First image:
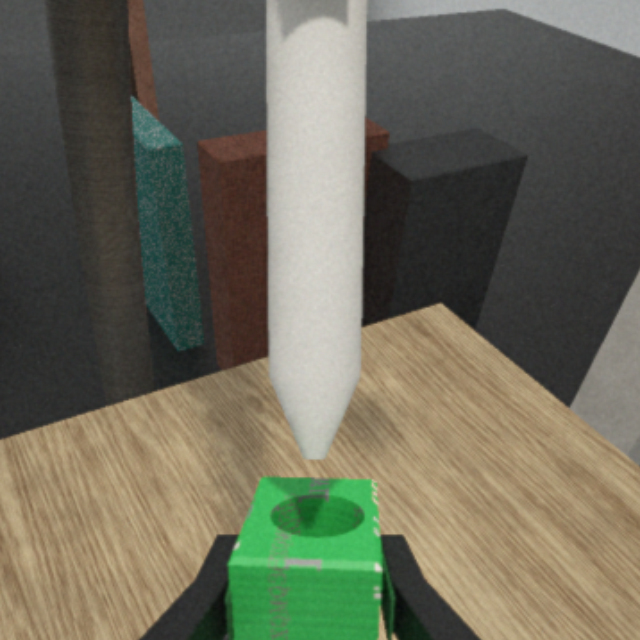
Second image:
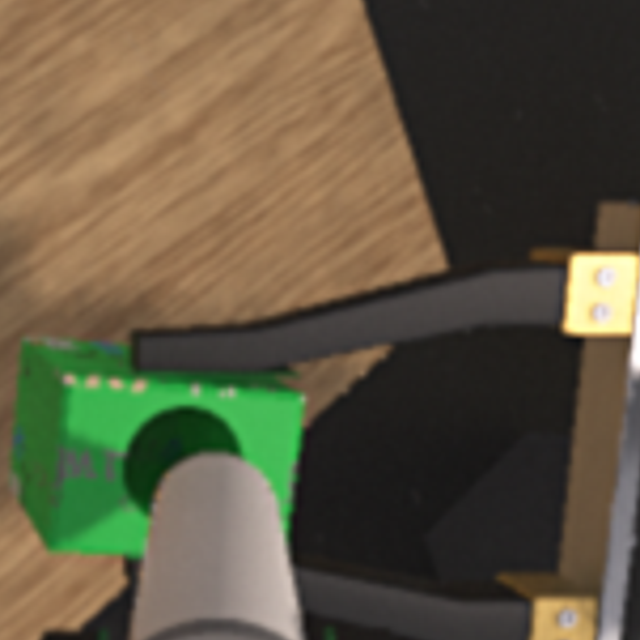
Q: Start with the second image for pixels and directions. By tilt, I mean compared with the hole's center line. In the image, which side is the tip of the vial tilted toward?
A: Right
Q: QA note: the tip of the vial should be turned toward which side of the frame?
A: Left
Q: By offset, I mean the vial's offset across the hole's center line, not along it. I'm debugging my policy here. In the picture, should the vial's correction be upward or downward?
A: Upward
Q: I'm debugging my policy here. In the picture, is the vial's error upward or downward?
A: Downward
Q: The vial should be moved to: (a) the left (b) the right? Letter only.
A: a
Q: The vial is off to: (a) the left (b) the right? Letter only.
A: b
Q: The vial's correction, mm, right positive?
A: -2 mm
